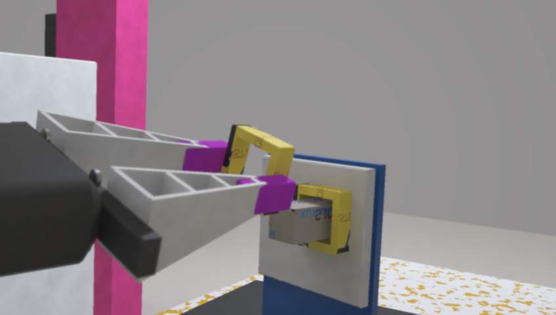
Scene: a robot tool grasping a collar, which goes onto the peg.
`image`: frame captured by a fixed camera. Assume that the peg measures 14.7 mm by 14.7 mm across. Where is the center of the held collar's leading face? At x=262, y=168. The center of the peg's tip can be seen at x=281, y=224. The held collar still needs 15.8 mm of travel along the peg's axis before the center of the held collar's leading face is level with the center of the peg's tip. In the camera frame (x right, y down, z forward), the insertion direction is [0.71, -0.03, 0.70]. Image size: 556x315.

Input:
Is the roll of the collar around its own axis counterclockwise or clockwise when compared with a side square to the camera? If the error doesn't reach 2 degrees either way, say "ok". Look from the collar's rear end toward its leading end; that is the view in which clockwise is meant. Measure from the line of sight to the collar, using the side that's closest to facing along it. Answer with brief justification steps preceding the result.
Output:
Across its leading end, its midline runs from x=254, y=200 to x=271, y=135
Square to the camera, that would run from x=264, y=203 to x=260, y=133
So it's rolled about 24° clockwise
Answer: clockwise
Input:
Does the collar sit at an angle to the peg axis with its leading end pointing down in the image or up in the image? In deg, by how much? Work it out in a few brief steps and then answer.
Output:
Leading end at x=262, y=168
10 mm back along its center line: x=243, y=169
If it were straight, that would be at x=243, y=169
The difference has a component of 0.1 px up in the image
At about 2.67 px/mm, that's 0.1 / 2.67 = 0.0 mm
Its rear end leans asin(0.0 / 10) = 0° that way
Answer: 0 degrees
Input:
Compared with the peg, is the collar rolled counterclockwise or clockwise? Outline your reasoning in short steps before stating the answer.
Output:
Across its leading end, its midline runs from x=254, y=200 to x=271, y=135
Matched to the peg, that would run from x=261, y=203 to x=264, y=133
So it's rolled about 16° clockwise
Answer: clockwise
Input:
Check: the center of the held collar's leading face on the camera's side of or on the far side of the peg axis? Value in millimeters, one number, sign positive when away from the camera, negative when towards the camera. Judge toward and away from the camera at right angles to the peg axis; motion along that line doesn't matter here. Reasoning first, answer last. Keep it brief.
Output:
Leading end at x=262, y=168, peg at x=281, y=224
Gap along the axis ≈ 15.8 mm
Pushed straight on, it lands at x=291, y=166
Its miss has a component of 16.4 px towards the camera
Scale that way ≈ 1.73 px/mm
Offset = 16.4 / 1.73 = 9.5 mm
Answer: -9.5
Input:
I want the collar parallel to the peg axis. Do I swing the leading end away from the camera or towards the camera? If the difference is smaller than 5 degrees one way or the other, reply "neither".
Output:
neither
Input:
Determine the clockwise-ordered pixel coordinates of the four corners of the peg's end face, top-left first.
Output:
x=269, y=203, x=294, y=209, x=293, y=245, x=268, y=238
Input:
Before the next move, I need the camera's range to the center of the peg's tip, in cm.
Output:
24.6 cm
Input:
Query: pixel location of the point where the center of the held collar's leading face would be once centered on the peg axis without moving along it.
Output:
x=253, y=228
